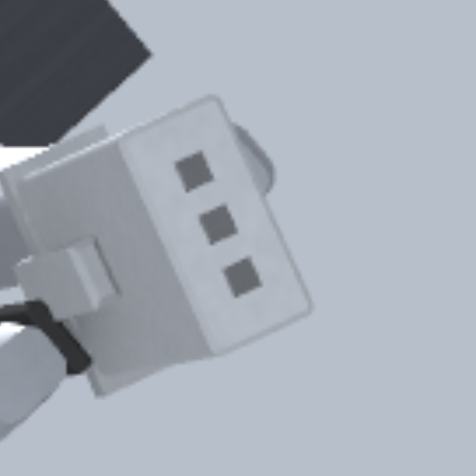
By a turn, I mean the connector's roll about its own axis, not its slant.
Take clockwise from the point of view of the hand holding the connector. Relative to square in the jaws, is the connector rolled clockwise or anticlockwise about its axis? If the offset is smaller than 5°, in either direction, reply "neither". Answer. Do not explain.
Anticlockwise
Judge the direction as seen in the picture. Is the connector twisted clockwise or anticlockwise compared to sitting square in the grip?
Clockwise
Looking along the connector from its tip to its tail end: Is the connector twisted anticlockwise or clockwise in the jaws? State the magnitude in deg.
Clockwise, 17°
